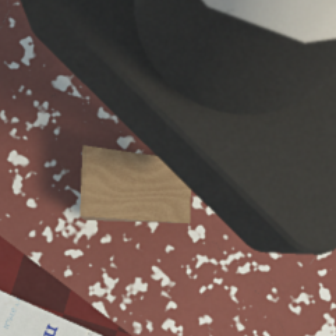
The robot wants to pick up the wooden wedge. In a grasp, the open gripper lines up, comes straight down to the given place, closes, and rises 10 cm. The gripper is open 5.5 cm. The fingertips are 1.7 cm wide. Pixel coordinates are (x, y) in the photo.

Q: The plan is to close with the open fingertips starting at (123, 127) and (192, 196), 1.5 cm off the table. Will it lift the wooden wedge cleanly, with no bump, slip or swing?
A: No.
